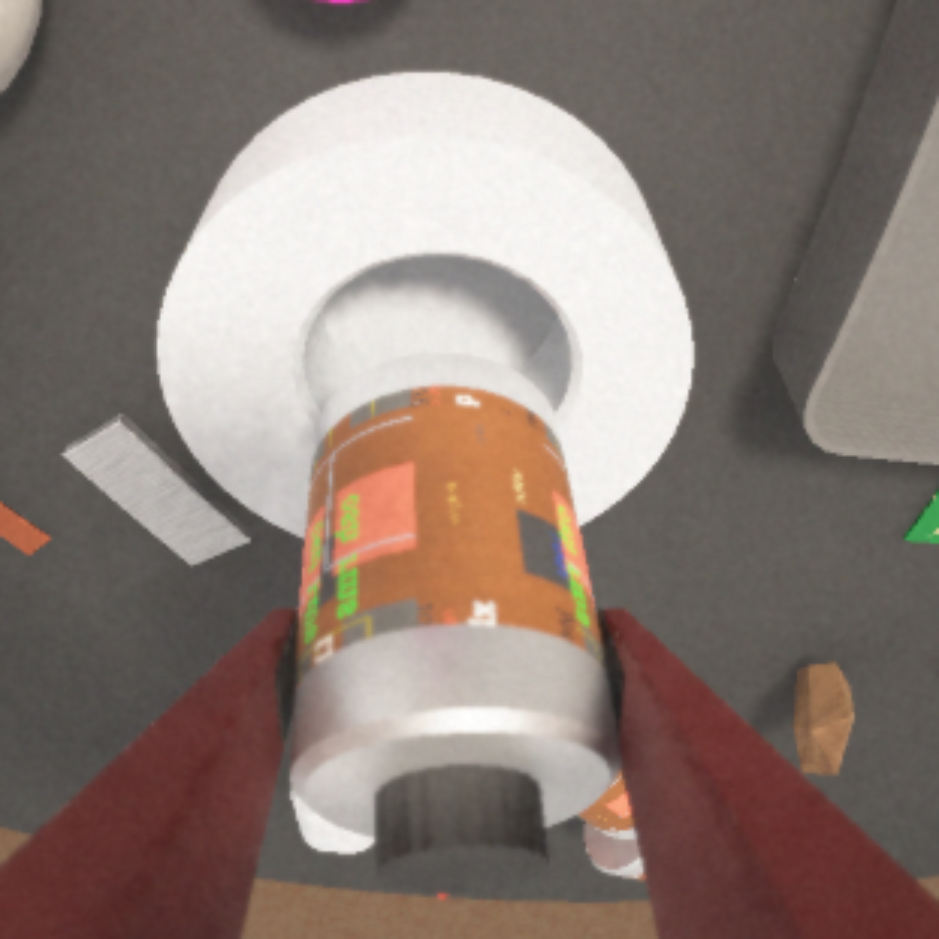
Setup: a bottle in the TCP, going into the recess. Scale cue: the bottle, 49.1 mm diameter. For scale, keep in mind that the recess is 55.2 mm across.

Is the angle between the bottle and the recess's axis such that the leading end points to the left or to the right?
Left
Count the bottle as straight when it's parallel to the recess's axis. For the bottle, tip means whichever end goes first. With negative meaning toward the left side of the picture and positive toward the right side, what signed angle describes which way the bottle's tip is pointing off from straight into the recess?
-3°
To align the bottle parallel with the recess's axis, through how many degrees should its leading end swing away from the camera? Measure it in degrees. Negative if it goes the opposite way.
1
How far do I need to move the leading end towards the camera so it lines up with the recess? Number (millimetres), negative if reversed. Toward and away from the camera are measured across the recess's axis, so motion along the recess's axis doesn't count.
9
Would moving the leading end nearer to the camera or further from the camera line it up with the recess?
Nearer
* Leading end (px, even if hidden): (436, 441)
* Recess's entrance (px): (437, 377)
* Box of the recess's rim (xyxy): [302, 261, 572, 473]
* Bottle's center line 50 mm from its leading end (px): (449, 656)
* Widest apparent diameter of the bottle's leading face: 223 px
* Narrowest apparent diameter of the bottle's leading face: 159 px
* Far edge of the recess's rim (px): (435, 473)
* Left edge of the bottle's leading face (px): (324, 443)
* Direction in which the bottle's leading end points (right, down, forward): [-0.05, -0.68, 0.73]
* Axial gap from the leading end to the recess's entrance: 9 mm
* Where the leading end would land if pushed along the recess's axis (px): (436, 411)
